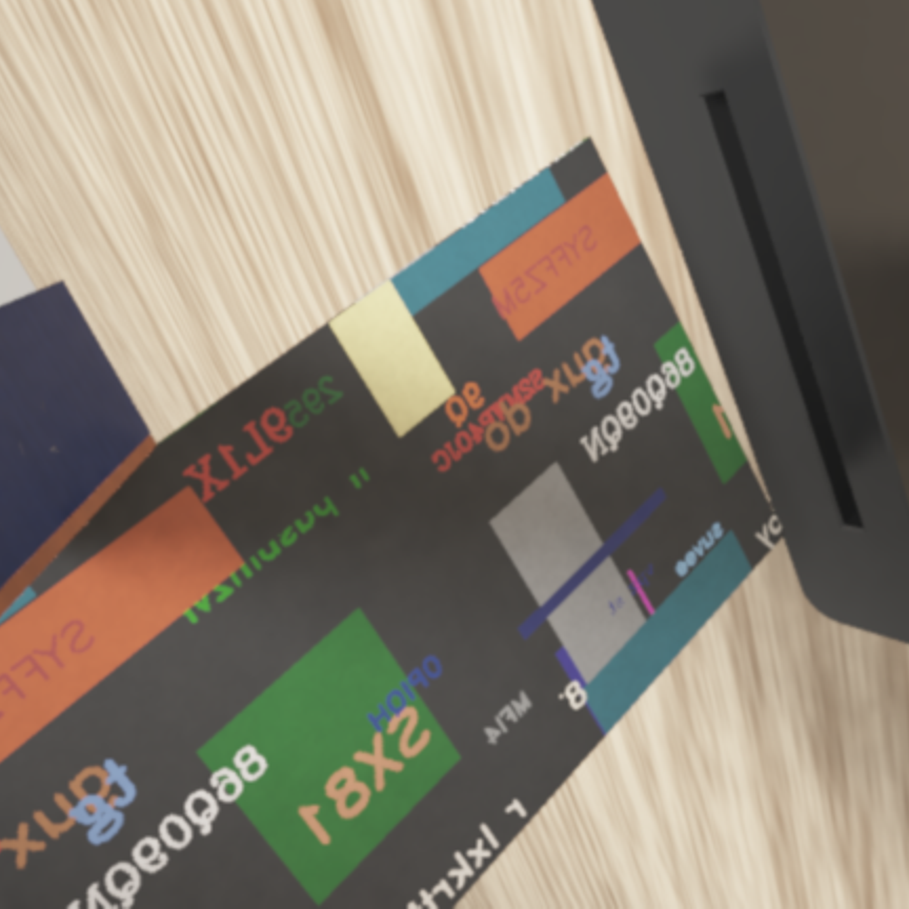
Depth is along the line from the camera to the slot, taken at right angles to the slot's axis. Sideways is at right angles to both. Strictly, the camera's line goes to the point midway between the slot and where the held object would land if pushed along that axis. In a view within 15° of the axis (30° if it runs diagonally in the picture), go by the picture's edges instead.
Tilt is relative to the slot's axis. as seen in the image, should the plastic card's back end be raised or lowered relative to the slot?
it should be raised.

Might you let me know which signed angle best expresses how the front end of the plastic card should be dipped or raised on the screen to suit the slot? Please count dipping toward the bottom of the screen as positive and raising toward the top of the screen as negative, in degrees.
+2.6°

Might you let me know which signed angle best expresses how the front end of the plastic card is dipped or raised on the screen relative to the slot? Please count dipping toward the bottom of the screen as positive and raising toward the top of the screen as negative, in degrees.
-2.6°

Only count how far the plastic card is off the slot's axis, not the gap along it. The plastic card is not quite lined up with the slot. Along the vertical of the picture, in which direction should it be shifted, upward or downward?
Downward

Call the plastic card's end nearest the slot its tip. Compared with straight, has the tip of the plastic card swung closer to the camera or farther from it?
closer

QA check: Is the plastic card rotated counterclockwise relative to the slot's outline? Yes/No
Yes

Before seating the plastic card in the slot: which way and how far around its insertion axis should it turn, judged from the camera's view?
clockwise 4.3°

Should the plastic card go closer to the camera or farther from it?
Closer
